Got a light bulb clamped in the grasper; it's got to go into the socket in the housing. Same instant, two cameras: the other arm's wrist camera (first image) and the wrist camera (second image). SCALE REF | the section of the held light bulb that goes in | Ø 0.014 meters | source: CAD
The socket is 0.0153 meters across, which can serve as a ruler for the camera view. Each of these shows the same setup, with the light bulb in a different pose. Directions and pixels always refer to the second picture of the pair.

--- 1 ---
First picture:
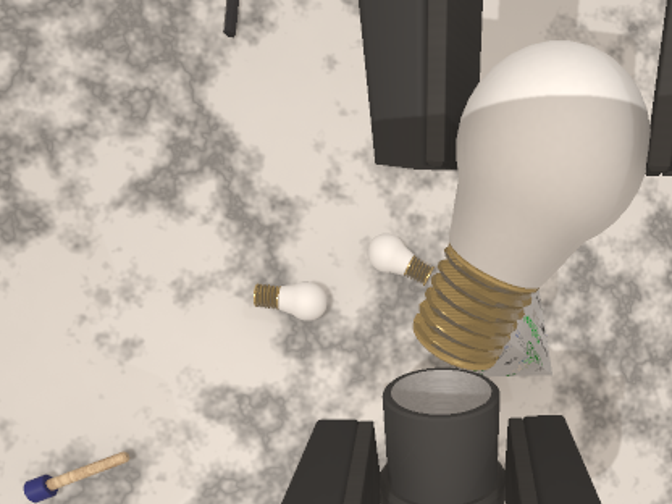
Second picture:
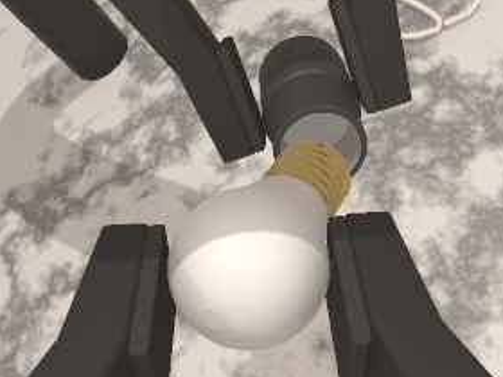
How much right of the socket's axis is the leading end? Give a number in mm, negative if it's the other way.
-2.0

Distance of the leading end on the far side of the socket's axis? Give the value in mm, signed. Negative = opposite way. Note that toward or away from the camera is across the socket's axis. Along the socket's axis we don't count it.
0.2

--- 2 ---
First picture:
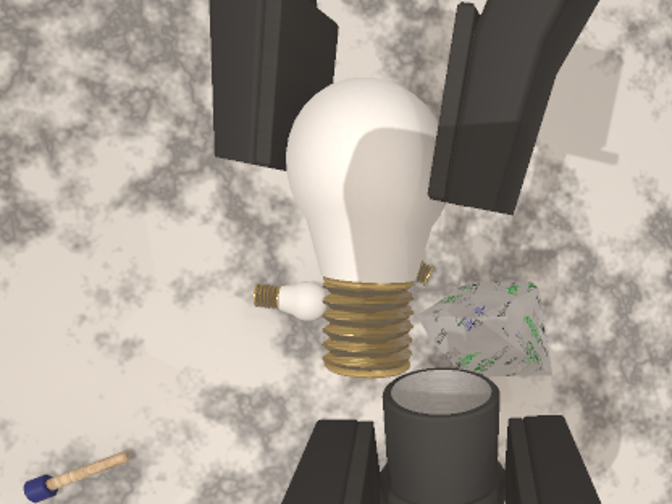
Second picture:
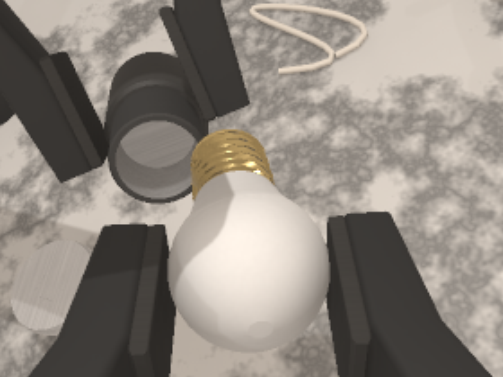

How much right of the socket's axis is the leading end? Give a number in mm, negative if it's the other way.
12.2

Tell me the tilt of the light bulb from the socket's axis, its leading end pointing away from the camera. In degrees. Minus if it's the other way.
-9

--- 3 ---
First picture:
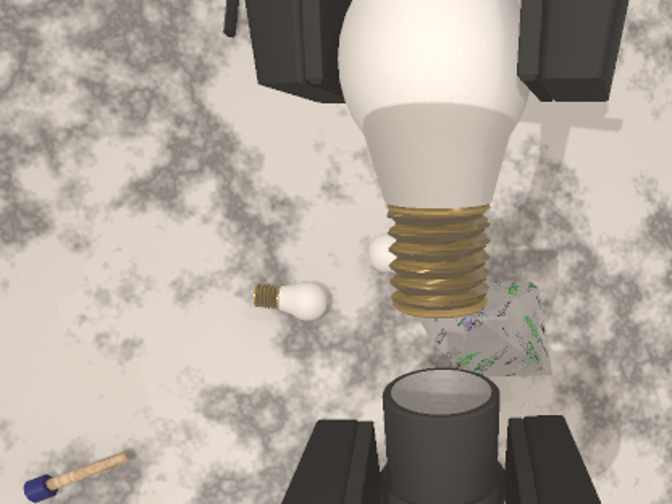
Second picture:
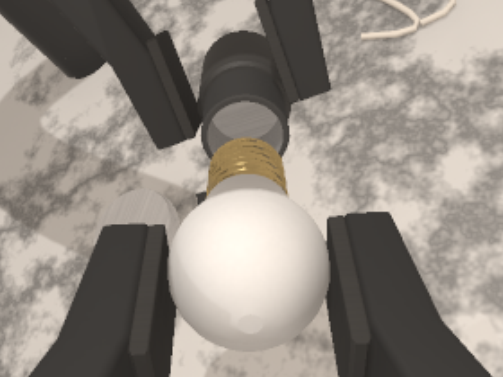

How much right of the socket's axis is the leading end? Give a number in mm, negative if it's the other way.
0.0

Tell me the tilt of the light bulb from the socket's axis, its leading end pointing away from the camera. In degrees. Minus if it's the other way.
0

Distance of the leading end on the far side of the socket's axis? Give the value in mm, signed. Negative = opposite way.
0.0
